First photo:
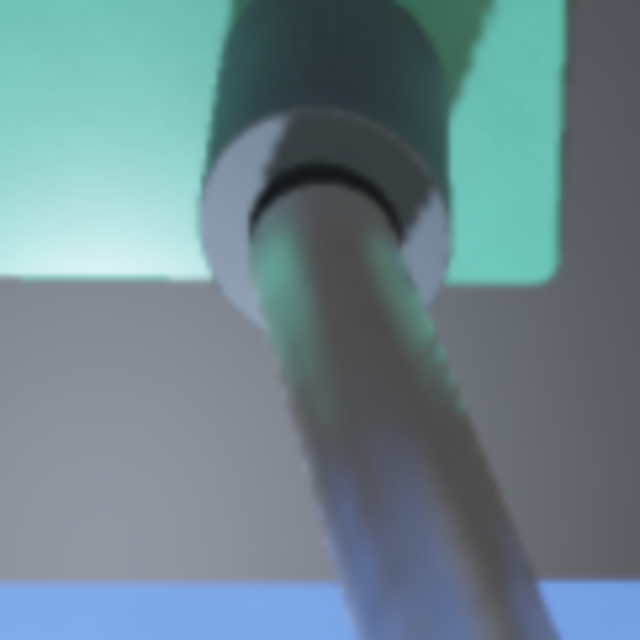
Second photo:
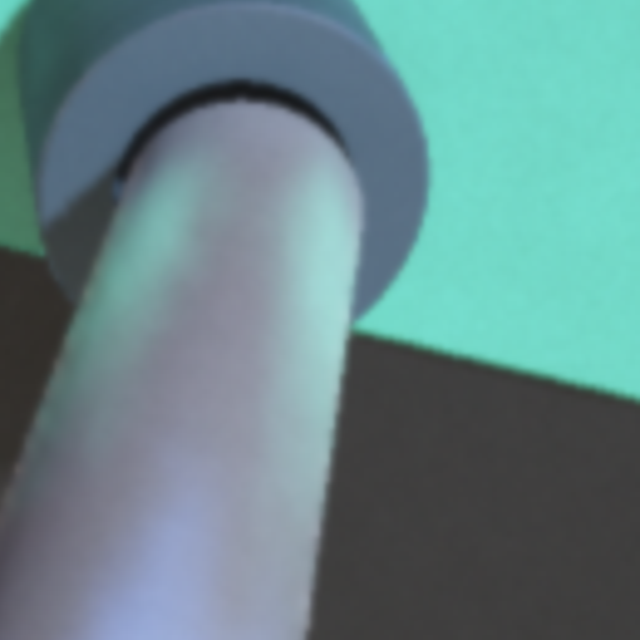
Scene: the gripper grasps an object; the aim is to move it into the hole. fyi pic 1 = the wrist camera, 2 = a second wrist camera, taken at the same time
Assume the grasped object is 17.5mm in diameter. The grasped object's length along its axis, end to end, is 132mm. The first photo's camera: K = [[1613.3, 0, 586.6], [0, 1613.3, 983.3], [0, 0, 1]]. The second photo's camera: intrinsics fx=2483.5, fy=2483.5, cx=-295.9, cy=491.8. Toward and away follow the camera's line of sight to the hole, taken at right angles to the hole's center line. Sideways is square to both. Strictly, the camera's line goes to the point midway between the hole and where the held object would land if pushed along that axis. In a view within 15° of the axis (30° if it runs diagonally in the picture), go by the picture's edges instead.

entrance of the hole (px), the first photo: (326, 238)
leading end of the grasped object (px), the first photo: (324, 261)
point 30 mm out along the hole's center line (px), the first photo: (317, 389)
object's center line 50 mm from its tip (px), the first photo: (410, 510)
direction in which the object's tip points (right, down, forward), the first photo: [-0.27, -0.75, 0.60]
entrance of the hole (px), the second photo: (232, 194)
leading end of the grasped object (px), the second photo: (240, 215)
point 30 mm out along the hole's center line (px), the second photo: (287, 352)
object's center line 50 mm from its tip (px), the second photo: (162, 515)
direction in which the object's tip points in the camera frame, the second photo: [0.27, -0.44, 0.86]
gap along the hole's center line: 4.7 mm
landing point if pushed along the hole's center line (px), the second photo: (233, 193)
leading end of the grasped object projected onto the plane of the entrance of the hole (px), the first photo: (325, 239)

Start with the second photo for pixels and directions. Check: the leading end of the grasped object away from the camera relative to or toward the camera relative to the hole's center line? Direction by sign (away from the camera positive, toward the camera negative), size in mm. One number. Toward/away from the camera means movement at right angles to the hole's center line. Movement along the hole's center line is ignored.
0.0

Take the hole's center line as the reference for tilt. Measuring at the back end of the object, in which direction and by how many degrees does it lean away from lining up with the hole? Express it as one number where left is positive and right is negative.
+11°

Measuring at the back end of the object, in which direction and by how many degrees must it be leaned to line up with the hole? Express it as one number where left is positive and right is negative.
-11°

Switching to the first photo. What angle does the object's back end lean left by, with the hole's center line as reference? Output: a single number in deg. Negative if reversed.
-11

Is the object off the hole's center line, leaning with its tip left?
yes
